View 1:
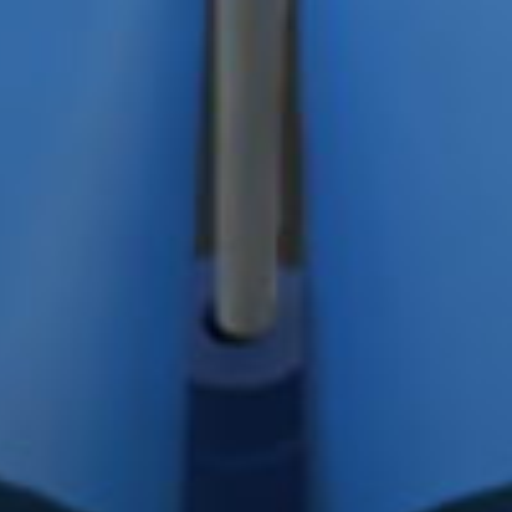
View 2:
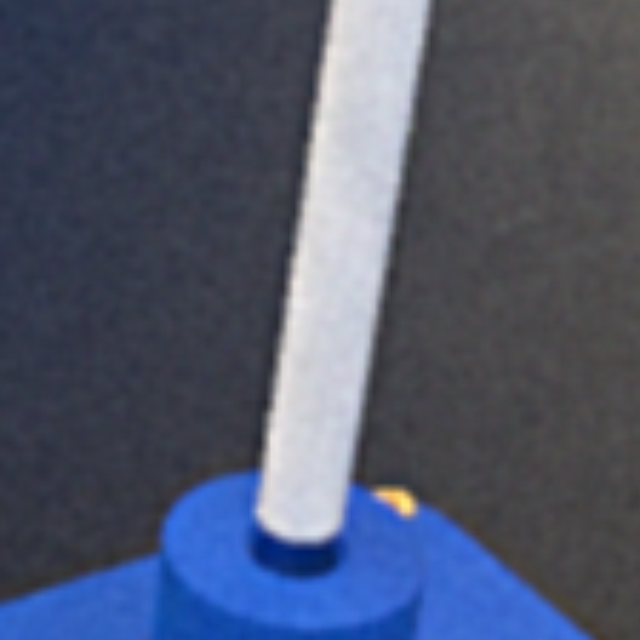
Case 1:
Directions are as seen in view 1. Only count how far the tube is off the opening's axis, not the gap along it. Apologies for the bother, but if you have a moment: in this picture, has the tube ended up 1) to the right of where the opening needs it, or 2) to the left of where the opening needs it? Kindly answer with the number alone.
1
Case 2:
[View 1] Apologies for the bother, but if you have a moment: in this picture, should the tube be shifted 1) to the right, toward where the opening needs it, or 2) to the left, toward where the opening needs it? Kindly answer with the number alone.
2
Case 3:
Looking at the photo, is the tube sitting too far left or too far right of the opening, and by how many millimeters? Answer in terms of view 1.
Too far right, 1.4 mm
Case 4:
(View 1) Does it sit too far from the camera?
No.
